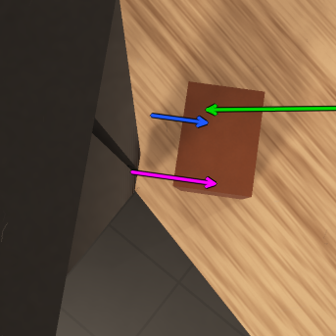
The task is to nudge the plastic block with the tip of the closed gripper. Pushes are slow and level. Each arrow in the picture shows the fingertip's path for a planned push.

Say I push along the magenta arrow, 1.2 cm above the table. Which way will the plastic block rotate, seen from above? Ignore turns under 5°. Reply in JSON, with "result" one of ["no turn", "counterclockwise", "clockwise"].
{"result": "counterclockwise"}
